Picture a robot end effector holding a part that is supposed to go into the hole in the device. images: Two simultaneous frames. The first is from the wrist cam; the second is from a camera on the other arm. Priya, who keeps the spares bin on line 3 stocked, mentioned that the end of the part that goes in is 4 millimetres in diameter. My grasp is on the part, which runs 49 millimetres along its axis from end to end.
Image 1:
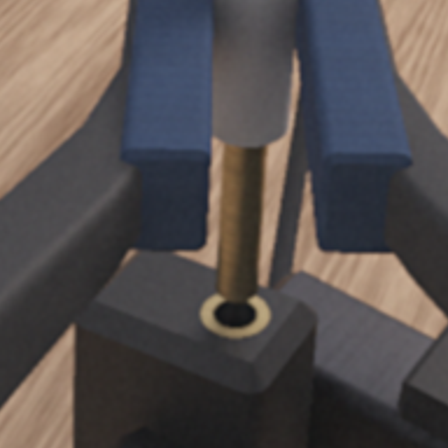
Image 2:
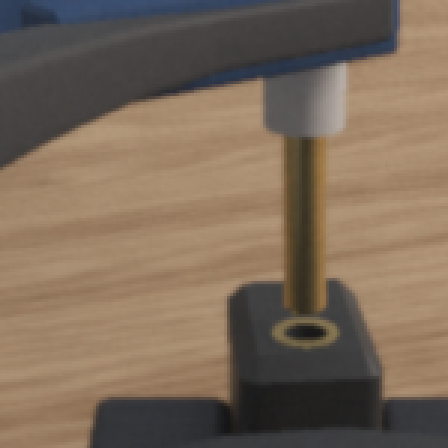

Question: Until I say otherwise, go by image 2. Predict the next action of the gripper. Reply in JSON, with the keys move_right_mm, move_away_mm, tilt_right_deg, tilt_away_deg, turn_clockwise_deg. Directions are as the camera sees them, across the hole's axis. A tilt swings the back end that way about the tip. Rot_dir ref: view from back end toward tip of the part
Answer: {"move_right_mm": 0.1, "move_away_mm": 0.1, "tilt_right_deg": 0, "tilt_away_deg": 0, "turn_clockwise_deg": 0}
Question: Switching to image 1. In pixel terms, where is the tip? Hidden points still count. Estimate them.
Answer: x=236, y=293
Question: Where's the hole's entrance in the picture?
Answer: x=235, y=314
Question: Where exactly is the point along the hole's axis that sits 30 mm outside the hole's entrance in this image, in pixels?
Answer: x=252, y=25
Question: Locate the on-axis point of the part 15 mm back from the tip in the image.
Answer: x=245, y=152
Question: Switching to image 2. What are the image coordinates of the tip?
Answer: x=304, y=308
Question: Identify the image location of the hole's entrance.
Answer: x=305, y=332
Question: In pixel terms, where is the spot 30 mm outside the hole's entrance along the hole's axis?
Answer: x=305, y=22
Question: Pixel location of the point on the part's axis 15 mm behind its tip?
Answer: x=304, y=156
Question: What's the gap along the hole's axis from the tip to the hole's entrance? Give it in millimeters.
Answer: 2.5 mm
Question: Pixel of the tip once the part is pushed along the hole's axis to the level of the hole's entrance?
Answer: x=304, y=332
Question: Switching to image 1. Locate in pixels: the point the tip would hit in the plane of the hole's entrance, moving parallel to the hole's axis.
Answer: x=235, y=314
